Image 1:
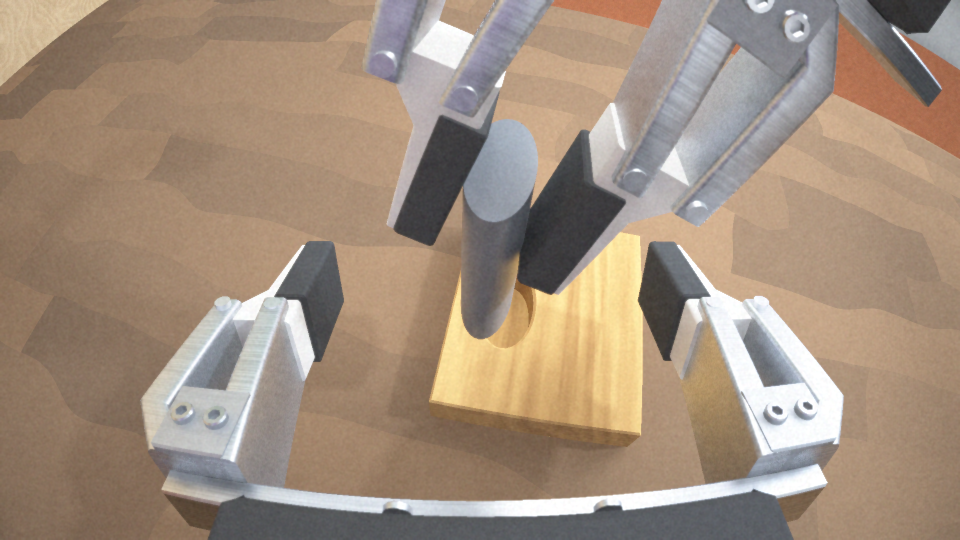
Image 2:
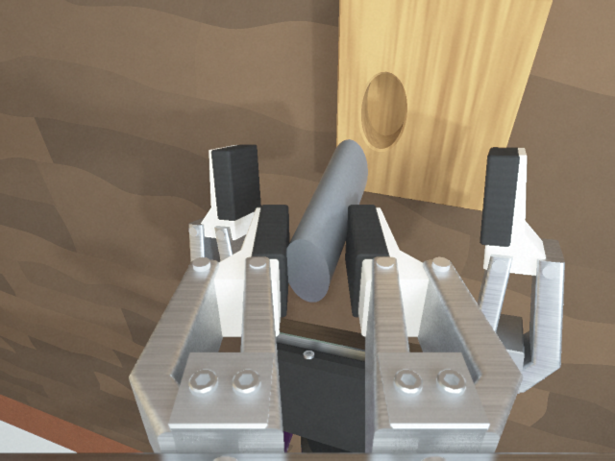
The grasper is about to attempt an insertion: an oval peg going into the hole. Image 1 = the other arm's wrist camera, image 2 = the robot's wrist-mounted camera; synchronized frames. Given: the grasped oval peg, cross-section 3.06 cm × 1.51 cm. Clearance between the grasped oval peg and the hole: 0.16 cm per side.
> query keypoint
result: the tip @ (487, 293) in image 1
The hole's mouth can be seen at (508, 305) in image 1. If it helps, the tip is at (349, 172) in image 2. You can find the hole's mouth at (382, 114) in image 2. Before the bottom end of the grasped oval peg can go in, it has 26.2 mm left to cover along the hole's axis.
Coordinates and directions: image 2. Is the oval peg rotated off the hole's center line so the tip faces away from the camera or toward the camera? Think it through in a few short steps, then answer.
Tip at (349, 172)
50 mm back along its center line: (310, 263)
If it were straight, that would be at (310, 256)
The difference has a component of 6.6 px away from the camera
At about 2.09 px/mm, that's 6.6 / 2.09 = 3.2 mm
Its rear end leans asin(3.2 / 50) = 4° that way, so its tip points toward the camera
Answer: Toward

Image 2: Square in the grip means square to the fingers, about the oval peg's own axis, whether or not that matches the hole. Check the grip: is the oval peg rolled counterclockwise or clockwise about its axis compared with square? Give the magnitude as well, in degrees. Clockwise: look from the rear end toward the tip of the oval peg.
Counterclockwise, 3 degrees

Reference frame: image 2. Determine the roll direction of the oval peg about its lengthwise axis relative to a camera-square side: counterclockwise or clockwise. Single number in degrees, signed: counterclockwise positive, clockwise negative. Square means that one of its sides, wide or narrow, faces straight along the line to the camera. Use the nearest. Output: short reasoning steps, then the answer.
Across its tip, its midline runs from (331, 169) to (367, 175)
Square to the camera, that would run from (332, 165) to (366, 179)
So it's rolled about 17° counterclockwise
Answer: 17

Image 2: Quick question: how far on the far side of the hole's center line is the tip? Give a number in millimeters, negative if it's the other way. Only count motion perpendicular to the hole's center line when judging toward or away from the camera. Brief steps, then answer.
Image 2: tip at (349, 172), hole at (382, 114)
Image 1: tip at (487, 293), hole at (508, 305)
Let g be the gap along the axis, d the offset away from image 2's camera, and s the offset to the right in image 2
s ≈ -2.6 mm
In image 2 it looks 25.3 mm out along the axis: 0.46 g + 0.89 d + 0.01 s = 25.3
In image 1 it looks 2.4 mm out along the axis: 0.53 g - 0.81 d - 0.24 s = 2.4
Solving: g = 26.2 mm, d = 14.9 mm
Answer: 14.9
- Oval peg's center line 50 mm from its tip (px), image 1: (499, 179)
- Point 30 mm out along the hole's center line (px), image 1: (517, 254)
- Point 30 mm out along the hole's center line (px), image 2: (366, 149)
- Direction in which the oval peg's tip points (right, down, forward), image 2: [0.31, -0.68, 0.67]
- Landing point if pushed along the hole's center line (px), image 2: (363, 140)
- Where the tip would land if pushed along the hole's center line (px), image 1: (482, 334)
